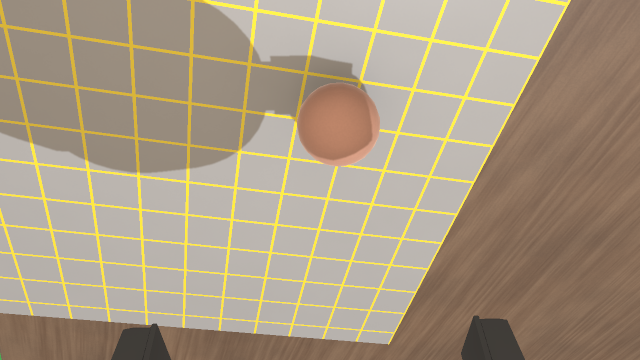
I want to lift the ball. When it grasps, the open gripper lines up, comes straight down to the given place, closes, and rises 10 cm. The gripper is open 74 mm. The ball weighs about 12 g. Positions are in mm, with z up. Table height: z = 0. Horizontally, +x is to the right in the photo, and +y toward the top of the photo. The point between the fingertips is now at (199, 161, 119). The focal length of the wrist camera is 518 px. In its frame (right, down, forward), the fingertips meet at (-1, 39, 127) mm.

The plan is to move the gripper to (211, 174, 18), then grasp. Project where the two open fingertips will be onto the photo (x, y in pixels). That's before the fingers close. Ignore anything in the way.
(245, 78) and (442, 75)

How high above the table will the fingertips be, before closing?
18 mm

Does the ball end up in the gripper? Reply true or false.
false

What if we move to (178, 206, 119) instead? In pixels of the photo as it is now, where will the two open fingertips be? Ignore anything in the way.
(6, 216) and (404, 207)

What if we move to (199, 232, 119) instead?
(71, 95) and (553, 86)

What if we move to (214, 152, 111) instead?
(237, 333) and (512, 326)
